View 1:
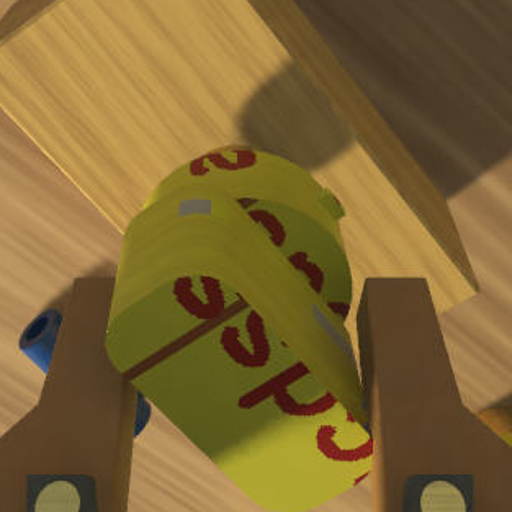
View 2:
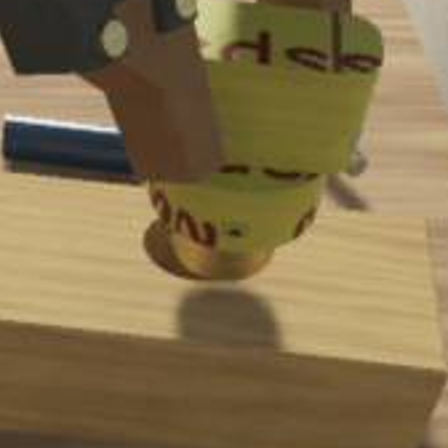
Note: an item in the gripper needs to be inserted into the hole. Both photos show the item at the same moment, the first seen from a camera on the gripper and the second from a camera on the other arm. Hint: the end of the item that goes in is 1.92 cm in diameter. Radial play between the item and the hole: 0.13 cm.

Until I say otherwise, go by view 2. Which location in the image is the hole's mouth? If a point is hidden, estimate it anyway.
[198, 244]
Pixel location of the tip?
[222, 247]
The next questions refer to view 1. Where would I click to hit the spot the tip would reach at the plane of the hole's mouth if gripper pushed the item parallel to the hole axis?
[236, 175]
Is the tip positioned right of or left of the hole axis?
right
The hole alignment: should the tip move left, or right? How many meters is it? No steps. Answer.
0.0027 m left
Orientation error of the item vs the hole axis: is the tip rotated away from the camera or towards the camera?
away
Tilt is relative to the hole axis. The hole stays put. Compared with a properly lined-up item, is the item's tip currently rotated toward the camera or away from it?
The tip is rotated 2° away from the camera.
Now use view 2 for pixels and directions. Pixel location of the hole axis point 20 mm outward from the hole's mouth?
[212, 157]
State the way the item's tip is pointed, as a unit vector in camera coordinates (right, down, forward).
[-0.06, 0.59, 0.81]
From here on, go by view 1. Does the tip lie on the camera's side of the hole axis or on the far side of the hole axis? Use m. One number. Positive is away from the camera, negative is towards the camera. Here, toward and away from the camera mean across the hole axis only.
-0.0075
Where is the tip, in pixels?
[235, 193]
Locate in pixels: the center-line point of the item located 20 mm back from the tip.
[239, 269]
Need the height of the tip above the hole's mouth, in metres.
0.0055
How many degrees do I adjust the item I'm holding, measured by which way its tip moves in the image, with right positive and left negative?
2°
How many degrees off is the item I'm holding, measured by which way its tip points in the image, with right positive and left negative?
-2°
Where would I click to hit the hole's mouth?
[219, 211]
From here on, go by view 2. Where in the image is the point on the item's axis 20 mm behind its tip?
[239, 160]
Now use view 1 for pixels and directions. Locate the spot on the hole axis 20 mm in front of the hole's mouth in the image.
[214, 289]
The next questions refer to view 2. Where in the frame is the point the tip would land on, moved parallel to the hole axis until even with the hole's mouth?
[218, 269]
